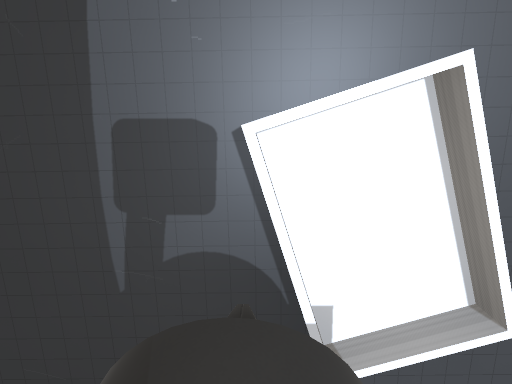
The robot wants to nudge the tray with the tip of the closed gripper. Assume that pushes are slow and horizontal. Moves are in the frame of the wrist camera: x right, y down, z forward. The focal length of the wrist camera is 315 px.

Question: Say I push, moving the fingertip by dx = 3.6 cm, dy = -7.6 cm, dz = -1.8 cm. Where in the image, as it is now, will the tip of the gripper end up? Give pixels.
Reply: [333, 132]

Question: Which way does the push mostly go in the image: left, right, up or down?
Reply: up

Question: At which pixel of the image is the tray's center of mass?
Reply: [375, 225]

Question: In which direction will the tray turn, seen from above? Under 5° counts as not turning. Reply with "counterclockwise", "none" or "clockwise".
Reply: clockwise
